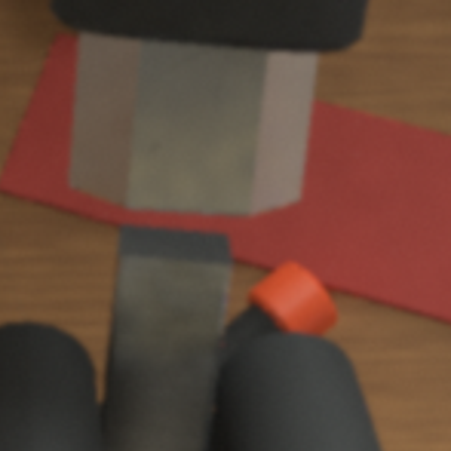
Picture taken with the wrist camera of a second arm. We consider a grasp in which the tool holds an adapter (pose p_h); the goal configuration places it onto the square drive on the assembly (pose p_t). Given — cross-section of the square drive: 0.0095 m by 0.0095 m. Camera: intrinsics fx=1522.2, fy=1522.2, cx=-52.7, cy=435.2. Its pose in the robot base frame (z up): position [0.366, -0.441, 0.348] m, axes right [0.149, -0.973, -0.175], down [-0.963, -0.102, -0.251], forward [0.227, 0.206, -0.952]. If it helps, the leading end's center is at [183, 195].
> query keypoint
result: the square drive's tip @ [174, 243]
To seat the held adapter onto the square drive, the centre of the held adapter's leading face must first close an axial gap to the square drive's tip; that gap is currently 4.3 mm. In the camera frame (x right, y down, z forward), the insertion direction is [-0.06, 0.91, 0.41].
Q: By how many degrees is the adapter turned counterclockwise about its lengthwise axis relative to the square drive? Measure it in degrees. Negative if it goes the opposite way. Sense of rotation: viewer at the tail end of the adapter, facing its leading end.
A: +1
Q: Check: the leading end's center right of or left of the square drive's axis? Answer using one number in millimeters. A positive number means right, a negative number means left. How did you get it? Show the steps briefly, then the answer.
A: Leading end at [183, 195], square drive at [174, 243]
Gap along the axis ≈ 4.3 mm
Pushed straight on, it lands at [176, 245]
Its miss has a component of 2.3 px right
Scale that way ≈ 11.85 px/mm
Offset = 2.3 / 11.85 = 0.2 mm
Answer: +0.2
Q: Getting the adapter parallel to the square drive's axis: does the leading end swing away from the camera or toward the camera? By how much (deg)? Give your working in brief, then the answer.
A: If it were straight, the adapter would be seen about 75° from end-on
It's seen about 80° from end-on
Its tail end leans 80 - 75 = 5° away from the camera, so its leading end points toward the camera
Answer: away, 5°
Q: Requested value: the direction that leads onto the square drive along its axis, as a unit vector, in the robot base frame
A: [-0.79, 0.05, -0.61]
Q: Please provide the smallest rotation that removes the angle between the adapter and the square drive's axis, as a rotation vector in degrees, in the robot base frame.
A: [1, -5, -2]
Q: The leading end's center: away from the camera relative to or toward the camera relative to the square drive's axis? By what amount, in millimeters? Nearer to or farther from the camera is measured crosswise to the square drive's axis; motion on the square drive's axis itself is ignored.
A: toward, 0.4 mm
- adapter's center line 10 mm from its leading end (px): [195, 73]
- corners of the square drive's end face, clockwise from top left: [120, 223], [228, 233], [233, 265], [117, 254]
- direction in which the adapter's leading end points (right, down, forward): [-0.05, 0.94, 0.33]
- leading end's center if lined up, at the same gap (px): [181, 194]
